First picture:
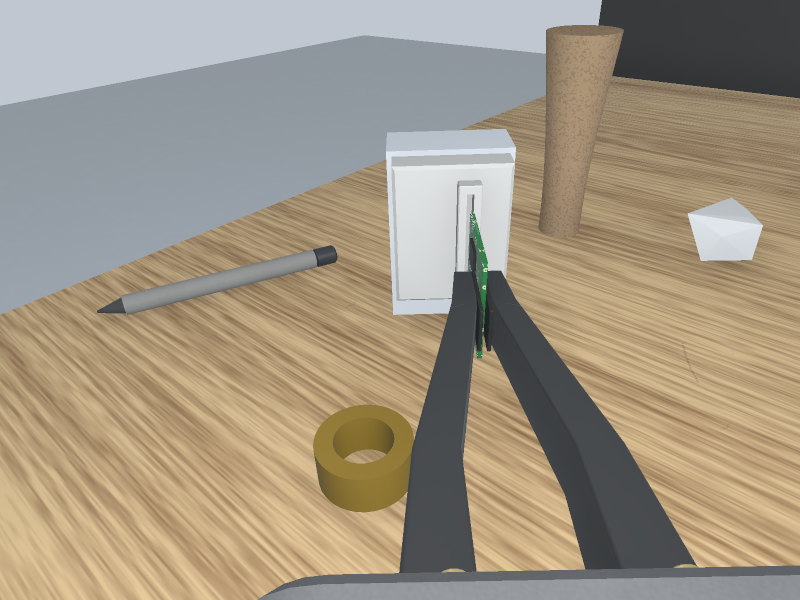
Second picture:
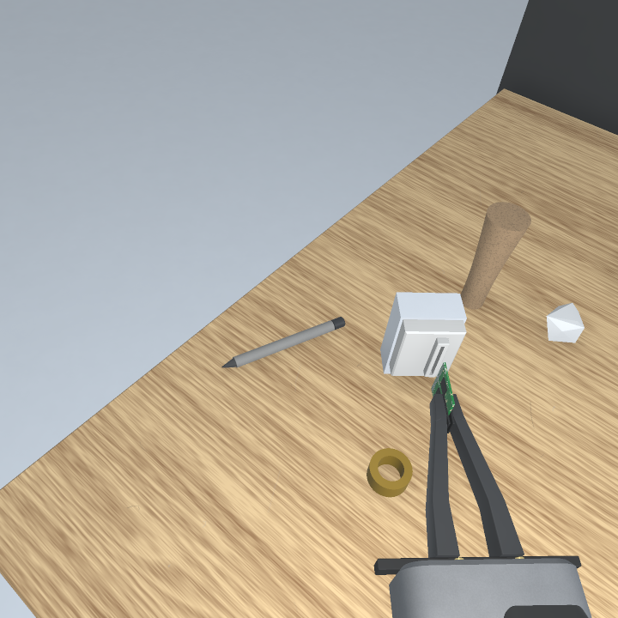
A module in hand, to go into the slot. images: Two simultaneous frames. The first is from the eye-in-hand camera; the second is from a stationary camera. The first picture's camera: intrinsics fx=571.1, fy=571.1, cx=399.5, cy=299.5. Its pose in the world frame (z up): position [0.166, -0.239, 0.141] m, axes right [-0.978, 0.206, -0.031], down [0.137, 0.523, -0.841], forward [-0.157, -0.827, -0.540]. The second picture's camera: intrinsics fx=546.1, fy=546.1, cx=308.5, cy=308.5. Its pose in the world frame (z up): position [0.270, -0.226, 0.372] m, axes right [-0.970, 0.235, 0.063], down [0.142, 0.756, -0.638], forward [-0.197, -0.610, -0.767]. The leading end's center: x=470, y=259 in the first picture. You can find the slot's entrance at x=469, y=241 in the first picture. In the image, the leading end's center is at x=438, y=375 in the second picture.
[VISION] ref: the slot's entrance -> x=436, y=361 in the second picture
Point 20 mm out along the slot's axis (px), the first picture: x=475, y=267
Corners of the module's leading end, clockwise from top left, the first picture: x=470, y=213, x=474, y=213, x=470, y=300, x=466, y=301
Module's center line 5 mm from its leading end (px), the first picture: x=471, y=266
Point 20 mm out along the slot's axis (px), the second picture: x=441, y=384
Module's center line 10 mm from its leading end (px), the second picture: x=440, y=387
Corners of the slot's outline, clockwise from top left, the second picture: x=441, y=346, x=444, y=346, x=432, y=375, x=429, y=375
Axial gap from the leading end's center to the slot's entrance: 11 mm
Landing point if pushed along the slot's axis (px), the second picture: x=435, y=362
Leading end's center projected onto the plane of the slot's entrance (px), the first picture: x=467, y=245
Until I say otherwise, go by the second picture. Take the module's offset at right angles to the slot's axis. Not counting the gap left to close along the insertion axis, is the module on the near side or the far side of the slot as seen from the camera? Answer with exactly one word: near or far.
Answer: far
